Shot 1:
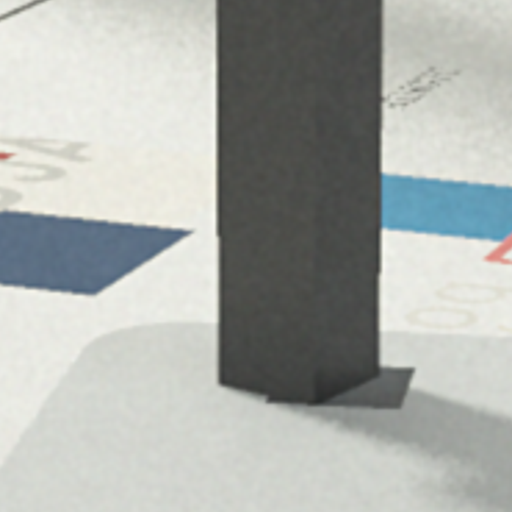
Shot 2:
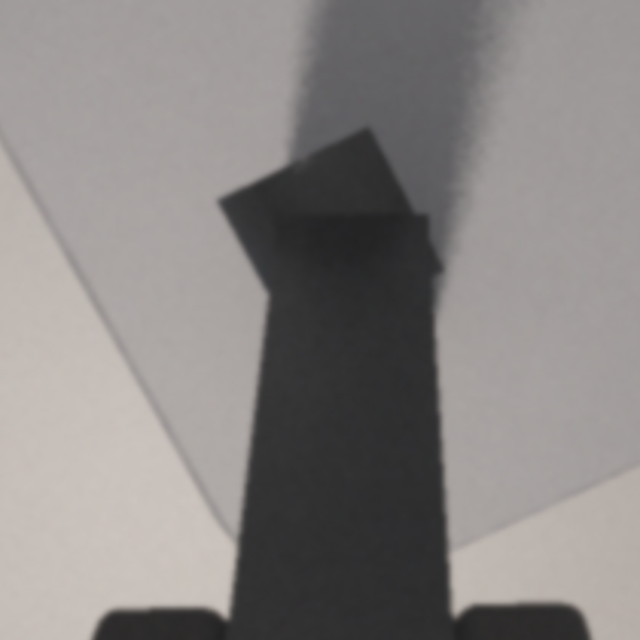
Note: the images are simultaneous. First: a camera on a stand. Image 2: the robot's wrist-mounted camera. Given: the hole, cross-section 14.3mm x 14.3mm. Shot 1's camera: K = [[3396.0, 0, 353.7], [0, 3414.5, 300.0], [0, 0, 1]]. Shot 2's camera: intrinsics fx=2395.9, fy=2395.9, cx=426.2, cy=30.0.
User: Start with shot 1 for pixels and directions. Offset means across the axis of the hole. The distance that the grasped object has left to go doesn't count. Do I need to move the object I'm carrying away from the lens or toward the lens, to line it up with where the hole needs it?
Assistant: I need to move it toward the lens.
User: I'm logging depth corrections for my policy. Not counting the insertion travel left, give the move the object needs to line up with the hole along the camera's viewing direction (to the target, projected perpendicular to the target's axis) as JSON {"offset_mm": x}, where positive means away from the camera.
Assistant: {"offset_mm": -0.9}
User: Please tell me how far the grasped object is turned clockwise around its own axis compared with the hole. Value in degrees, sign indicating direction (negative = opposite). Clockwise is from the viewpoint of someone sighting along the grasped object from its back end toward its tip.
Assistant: 26
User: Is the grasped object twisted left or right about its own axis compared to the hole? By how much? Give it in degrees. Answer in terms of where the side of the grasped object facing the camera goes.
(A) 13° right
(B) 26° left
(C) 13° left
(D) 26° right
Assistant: B
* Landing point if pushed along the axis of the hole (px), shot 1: (299, 382)
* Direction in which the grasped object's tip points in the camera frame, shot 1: [-0.01, 0.96, 0.29]
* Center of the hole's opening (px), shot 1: (342, 385)
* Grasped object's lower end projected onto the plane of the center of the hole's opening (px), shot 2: (354, 284)
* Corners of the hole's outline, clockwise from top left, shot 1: (286, 361), (416, 367), (400, 409), (265, 402)
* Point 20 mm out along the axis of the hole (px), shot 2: (326, 325)
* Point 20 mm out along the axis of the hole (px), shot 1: (343, 203)
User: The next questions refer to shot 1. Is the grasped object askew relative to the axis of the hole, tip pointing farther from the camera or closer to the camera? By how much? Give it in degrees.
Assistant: 0°
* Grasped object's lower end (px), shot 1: (299, 380)
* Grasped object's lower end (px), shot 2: (354, 285)
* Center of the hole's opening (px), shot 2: (331, 235)
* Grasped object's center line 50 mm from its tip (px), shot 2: (346, 566)
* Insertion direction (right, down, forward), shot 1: [-0.01, 0.96, 0.29]
